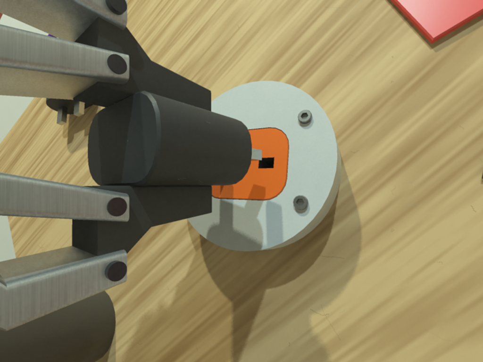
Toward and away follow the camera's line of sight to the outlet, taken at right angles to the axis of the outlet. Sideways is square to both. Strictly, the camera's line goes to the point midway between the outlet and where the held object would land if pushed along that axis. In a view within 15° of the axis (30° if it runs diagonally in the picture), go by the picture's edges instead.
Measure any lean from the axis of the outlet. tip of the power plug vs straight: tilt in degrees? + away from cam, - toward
-6°
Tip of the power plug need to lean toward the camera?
No
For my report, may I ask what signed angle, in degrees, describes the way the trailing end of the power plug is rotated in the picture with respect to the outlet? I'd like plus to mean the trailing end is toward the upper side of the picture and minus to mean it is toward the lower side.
-16°
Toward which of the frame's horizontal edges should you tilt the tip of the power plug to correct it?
Toward the bottom edge
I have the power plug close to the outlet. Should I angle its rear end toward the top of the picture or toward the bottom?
Top
